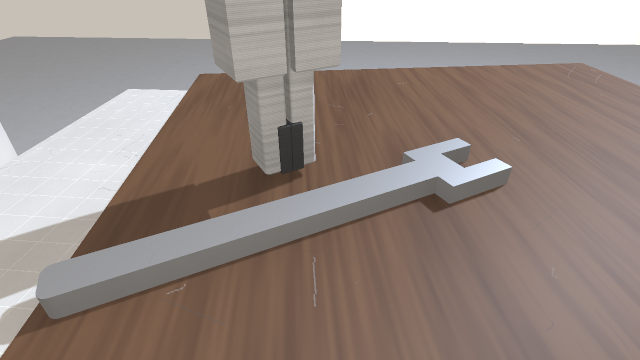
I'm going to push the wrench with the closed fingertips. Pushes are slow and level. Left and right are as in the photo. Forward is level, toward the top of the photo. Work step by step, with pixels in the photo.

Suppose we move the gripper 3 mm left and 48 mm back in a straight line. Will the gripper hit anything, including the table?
Path of the gripper's tip: [284, 161] to [267, 214]
Height above the table: 6 mm to 6 mm
After 31 mm, a finger hits the wrench at [272, 201].
Answer: Yes
